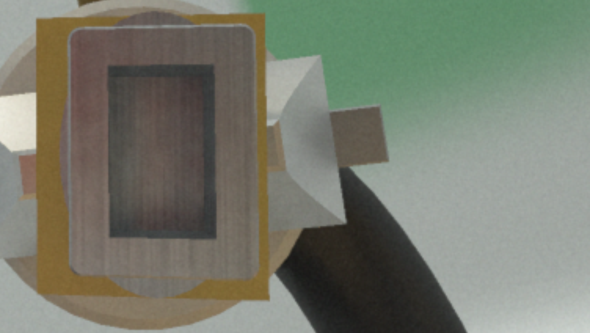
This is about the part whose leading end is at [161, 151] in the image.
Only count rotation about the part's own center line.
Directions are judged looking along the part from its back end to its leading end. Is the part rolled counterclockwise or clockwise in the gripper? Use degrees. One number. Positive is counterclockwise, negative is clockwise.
7
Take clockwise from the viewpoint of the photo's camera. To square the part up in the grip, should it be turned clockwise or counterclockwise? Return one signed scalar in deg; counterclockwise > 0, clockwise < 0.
7
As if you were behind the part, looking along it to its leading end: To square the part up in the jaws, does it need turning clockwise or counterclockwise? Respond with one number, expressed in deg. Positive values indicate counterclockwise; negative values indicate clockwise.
-7
